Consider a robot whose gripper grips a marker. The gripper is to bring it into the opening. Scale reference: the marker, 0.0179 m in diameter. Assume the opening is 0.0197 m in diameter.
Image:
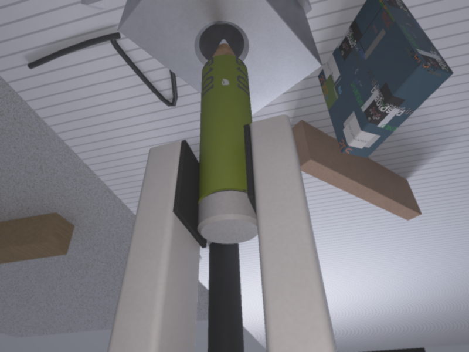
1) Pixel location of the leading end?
(223, 41)
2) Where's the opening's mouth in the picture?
(221, 47)
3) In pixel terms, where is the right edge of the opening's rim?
(244, 47)
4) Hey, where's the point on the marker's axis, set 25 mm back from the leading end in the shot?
(225, 80)
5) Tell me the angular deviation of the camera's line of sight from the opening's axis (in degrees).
32
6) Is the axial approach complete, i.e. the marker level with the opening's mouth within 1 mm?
Yes
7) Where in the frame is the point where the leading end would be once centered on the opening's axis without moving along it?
(221, 47)
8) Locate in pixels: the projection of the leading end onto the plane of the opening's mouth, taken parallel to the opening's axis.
(223, 41)
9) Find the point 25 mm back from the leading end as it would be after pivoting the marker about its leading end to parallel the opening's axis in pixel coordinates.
(224, 77)
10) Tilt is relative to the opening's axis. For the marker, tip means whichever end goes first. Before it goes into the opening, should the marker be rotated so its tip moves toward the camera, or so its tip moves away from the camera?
It should be rotated so its tip moves away from the camera.
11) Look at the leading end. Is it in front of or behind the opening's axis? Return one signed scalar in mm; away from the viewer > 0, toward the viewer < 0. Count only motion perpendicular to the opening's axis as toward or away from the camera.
-3
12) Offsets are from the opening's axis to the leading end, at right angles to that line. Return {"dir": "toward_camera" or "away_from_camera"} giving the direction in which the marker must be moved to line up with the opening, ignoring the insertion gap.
{"dir": "away_from_camera"}
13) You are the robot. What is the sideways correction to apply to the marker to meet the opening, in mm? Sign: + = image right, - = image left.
-1 mm
